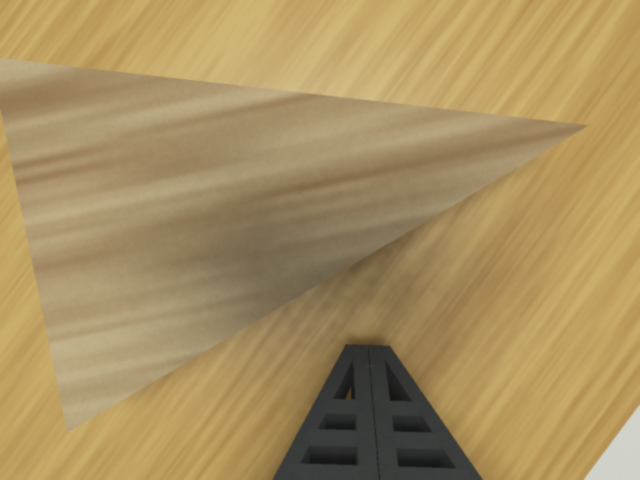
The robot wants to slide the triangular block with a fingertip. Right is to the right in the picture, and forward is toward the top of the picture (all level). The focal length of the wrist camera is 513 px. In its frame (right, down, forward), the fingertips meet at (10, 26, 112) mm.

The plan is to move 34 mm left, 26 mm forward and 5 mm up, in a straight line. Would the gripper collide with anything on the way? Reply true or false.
true

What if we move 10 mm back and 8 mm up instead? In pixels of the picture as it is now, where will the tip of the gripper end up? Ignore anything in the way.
(367, 415)
